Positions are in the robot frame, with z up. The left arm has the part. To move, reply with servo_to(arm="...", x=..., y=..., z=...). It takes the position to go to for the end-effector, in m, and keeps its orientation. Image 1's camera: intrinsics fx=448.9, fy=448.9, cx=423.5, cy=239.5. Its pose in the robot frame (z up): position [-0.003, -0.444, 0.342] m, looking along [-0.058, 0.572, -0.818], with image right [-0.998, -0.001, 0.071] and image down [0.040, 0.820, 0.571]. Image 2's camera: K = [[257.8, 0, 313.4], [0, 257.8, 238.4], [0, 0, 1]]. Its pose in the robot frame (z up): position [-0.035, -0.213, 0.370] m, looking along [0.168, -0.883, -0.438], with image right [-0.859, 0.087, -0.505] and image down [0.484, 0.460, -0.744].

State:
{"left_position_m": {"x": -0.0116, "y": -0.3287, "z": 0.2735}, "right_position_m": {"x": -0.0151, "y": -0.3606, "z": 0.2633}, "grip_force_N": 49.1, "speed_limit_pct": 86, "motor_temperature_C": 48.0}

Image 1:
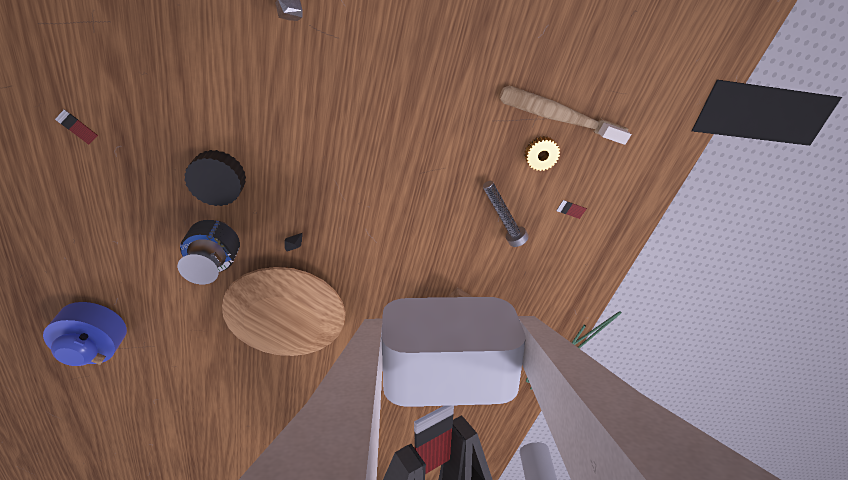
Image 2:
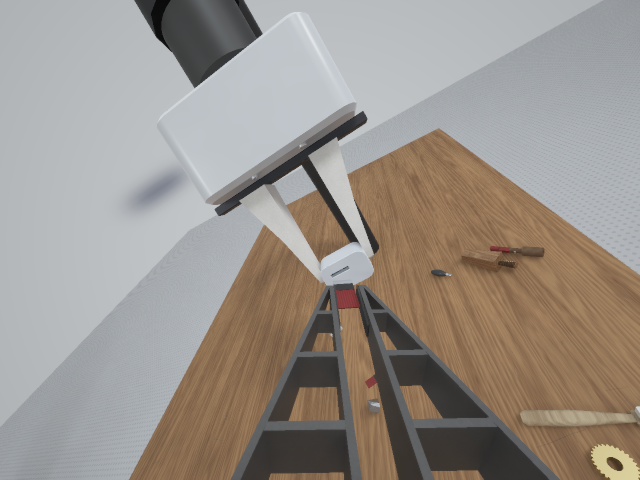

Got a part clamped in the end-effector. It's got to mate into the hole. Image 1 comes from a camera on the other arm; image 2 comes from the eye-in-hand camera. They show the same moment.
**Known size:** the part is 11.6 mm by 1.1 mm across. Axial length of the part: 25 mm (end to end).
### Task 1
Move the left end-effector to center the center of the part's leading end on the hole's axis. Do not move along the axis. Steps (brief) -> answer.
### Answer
Now at {"x": -0.0116, "y": -0.3287, "z": 0.2735}
Move by {"x": 0.0002, "y": -0.0001, "z": 0.0004}
x: -0.0116 + 0.0002 = -0.0114
y: -0.3287 - 0.0001 = -0.3288
z: 0.2735 + 0.0004 = 0.2739
Final answer: servo_to(arm="left", x=-0.0114, y=-0.3288, z=0.2739)
